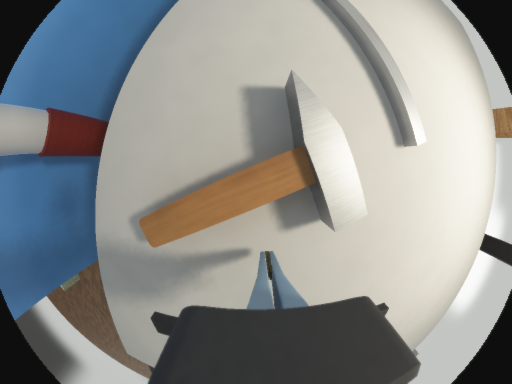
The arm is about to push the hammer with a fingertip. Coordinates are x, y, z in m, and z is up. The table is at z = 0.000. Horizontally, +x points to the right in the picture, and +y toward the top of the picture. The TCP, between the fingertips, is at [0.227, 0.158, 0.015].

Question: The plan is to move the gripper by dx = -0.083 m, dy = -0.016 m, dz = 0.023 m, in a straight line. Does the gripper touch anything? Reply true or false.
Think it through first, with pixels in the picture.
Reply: Path of the gripper's tip: [266, 254] to [166, 277]
Height above the table: 0.015 m to 0.038 m
Nothing is in the way.
Answer: false

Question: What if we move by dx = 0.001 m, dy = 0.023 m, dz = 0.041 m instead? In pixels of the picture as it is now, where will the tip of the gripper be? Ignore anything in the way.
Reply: [274, 254]
